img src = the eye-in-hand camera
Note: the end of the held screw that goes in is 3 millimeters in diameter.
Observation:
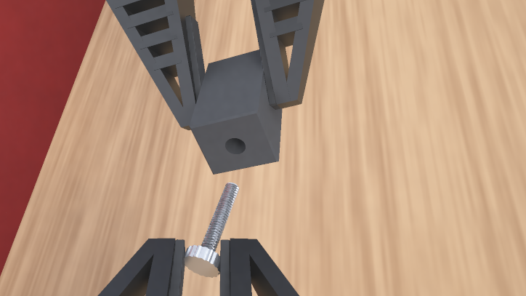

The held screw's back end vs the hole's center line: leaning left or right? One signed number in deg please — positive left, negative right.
+10
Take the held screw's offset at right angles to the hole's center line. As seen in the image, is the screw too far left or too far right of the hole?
Too far right
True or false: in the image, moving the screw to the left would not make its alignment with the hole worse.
True
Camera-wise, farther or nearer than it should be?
Farther
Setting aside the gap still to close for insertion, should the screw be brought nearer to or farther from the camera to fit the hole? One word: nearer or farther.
nearer
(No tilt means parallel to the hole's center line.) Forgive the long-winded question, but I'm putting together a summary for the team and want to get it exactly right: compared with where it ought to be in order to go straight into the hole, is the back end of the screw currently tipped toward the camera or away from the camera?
Away
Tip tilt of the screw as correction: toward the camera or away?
As correction, the tip should be tilted 13° away from the camera.
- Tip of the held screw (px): (232, 186)
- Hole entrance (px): (235, 146)
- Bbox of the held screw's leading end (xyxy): [225, 181, 239, 191]
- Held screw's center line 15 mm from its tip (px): (207, 251)
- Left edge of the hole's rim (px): (225, 144)
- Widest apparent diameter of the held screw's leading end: 15 px
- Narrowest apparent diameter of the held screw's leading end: 8 px
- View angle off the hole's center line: 39 degrees
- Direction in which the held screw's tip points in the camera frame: [0.33, -0.70, 0.64]
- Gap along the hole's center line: 11.7 mm
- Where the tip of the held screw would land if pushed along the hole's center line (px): (238, 150)
